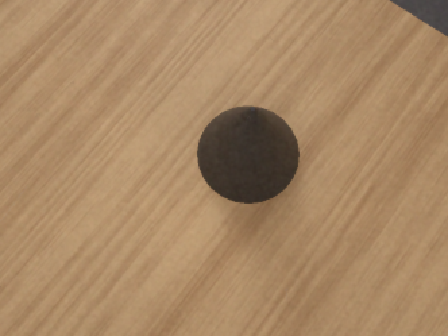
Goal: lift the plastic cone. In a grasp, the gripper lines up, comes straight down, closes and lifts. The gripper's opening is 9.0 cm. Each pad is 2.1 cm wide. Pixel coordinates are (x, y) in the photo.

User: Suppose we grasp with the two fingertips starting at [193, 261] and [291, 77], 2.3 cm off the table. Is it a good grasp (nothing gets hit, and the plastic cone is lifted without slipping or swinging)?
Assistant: Yes
